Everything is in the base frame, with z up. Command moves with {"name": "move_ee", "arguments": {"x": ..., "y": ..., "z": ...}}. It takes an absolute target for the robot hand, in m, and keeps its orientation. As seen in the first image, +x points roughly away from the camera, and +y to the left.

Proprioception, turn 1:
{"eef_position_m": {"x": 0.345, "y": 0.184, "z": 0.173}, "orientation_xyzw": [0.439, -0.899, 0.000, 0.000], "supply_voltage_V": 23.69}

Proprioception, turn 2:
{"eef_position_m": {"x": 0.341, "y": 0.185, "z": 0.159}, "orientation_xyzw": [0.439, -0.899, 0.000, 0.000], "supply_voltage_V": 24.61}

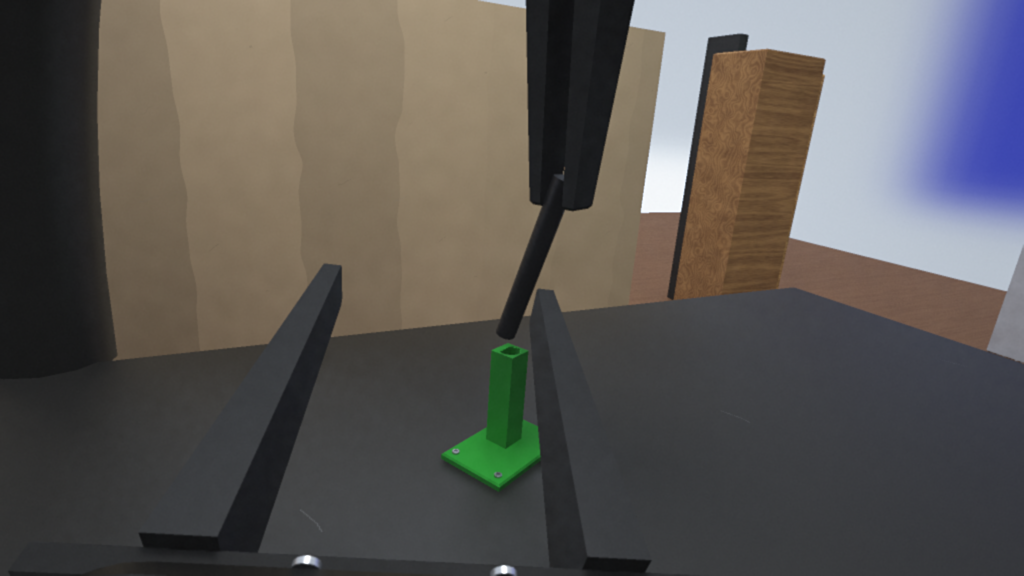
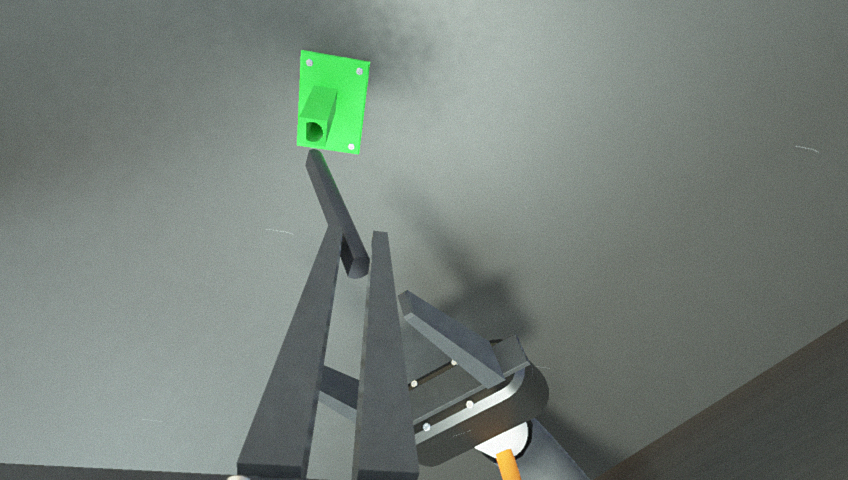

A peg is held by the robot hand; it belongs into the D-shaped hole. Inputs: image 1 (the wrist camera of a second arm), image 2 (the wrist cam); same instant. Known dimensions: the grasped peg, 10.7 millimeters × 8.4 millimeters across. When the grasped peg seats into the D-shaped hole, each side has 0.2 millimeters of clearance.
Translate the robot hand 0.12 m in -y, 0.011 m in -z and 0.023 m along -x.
{"name": "move_ee", "arguments": {"x": 0.318, "y": 0.065, "z": 0.148}}
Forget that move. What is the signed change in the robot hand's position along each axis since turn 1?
{"x": -0.004, "y": 0.001, "z": -0.014}
